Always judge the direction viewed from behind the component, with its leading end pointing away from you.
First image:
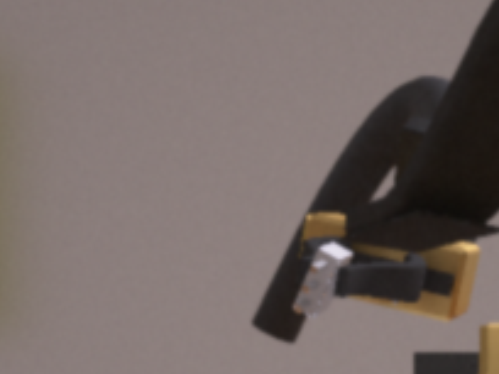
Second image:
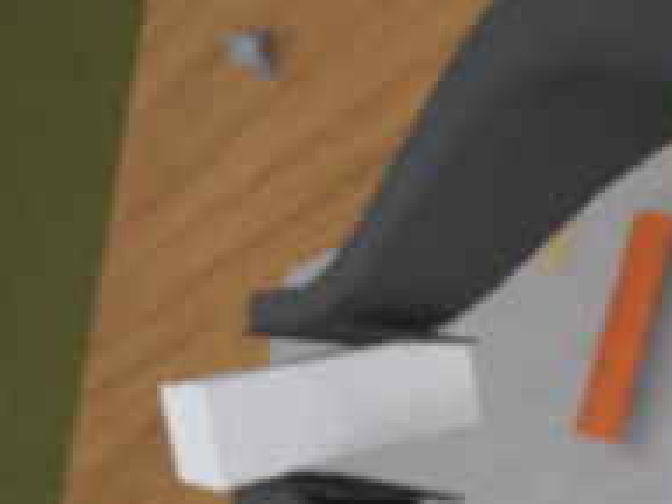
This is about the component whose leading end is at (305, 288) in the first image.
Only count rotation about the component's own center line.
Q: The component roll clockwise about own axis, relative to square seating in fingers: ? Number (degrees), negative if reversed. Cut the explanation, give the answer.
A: -16.6
